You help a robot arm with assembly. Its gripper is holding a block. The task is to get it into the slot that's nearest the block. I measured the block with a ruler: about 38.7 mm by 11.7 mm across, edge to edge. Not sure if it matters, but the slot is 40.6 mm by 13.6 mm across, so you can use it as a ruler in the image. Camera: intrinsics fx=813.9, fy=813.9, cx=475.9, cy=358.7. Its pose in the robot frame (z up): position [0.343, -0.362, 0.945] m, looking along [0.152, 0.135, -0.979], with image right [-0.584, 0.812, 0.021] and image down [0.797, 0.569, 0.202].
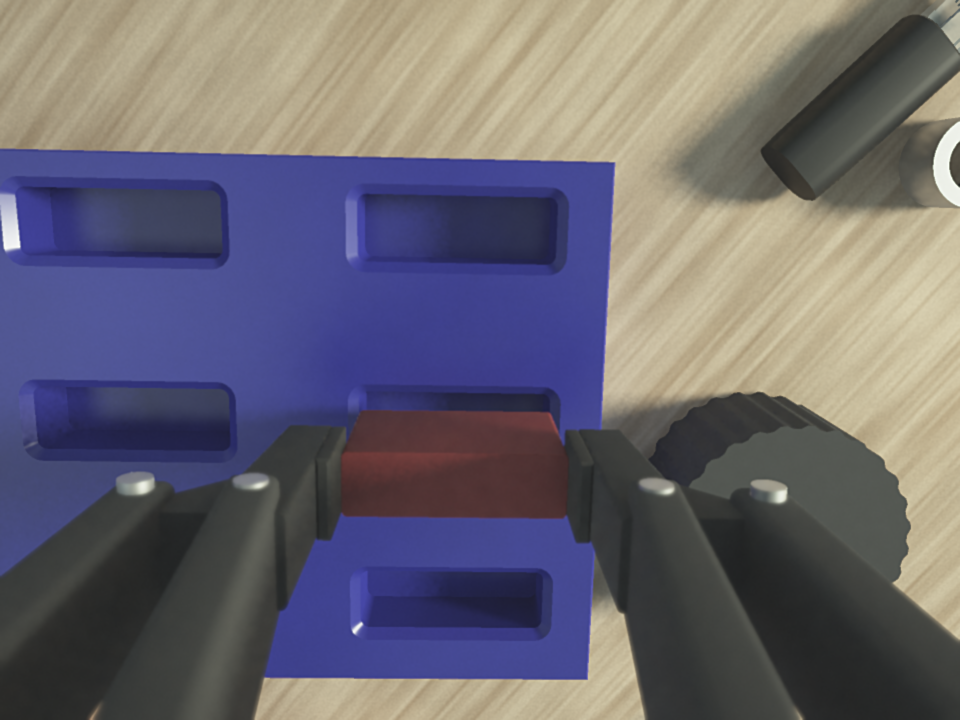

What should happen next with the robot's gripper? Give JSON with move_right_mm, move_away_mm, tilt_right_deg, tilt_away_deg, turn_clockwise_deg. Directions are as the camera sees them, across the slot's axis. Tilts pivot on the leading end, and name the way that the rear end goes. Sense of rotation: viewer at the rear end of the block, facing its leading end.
{"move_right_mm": -0.2, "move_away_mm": -0.7, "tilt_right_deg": 0, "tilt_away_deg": 0, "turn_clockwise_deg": 0}
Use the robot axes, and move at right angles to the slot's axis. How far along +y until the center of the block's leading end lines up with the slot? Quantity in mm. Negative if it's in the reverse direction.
-0.6
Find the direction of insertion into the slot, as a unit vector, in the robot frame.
[0.00, 0.00, -1.00]
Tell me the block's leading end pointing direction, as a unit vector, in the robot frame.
[0.00, 0.00, -1.00]
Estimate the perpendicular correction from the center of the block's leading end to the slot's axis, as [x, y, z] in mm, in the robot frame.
[-0.4, -0.6, 0.0]
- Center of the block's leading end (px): (455, 438)
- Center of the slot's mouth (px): (454, 426)
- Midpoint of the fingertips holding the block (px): (455, 463)
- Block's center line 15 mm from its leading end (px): (455, 462)
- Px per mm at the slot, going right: 4.7
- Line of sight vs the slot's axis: 16.4 deg
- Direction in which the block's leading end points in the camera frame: [-0.02, -0.20, 0.98]
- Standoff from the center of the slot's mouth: 6.6 mm
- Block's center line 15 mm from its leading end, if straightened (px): (454, 462)
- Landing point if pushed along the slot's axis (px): (455, 429)
